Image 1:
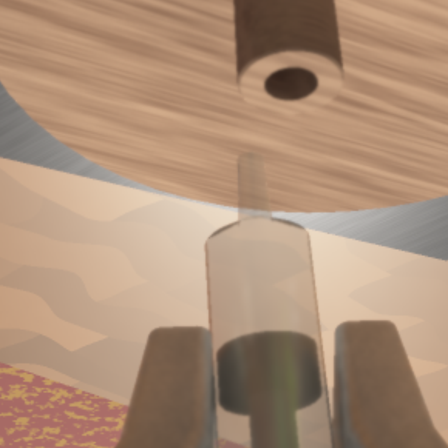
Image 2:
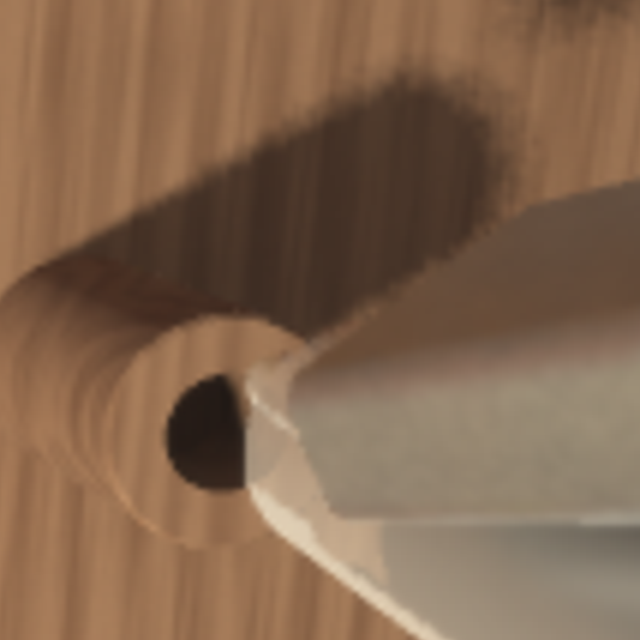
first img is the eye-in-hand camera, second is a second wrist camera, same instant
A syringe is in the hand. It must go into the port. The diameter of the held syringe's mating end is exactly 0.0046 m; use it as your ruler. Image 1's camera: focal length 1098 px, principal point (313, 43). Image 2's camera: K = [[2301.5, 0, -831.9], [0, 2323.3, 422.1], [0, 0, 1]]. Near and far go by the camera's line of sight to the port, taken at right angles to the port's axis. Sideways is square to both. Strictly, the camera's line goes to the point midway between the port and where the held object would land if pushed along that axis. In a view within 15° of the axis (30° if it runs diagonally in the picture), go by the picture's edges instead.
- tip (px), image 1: (250, 158)
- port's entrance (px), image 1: (291, 84)
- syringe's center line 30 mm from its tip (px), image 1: (267, 362)
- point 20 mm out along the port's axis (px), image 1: (301, 197)
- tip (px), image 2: (276, 382)
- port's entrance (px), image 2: (226, 432)
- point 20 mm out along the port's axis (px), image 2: (372, 506)
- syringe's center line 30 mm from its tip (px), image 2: (529, 533)
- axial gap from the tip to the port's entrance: 13 mm
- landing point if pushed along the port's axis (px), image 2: (188, 344)
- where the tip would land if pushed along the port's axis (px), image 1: (246, 86)

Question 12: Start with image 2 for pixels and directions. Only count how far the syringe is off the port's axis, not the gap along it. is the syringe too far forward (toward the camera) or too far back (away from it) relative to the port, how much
too far forward, 5 mm

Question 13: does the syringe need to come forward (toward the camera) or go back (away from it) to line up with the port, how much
back, 5 mm

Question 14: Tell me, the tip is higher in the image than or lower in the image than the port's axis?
higher

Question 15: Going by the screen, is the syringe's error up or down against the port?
The error is up on the screen.

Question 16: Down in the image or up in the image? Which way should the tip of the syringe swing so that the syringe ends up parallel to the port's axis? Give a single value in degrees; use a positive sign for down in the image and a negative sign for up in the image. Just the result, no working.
3.4

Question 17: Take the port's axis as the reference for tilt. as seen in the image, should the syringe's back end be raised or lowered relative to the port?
it should be raised.

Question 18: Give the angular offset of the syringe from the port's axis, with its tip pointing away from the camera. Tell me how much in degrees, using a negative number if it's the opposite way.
0.6

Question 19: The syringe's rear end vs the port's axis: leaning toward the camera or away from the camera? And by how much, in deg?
toward, 0.6°
